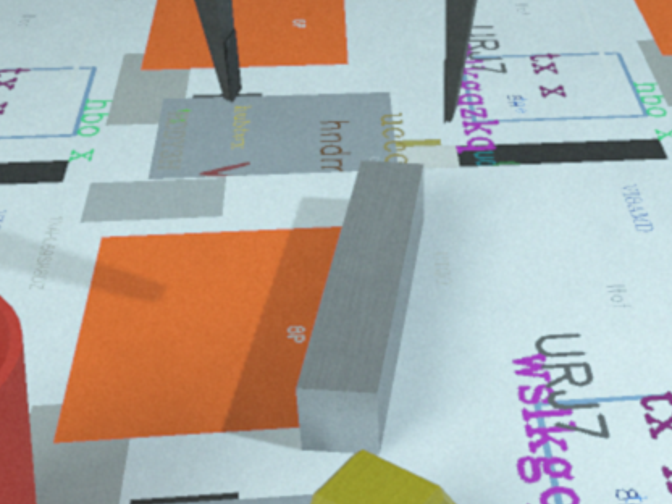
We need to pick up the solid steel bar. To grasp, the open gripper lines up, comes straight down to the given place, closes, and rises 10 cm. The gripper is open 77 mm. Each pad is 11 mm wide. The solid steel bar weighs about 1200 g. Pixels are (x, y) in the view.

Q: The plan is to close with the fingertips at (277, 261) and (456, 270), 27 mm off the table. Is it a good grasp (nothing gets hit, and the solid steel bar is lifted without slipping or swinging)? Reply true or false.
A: true
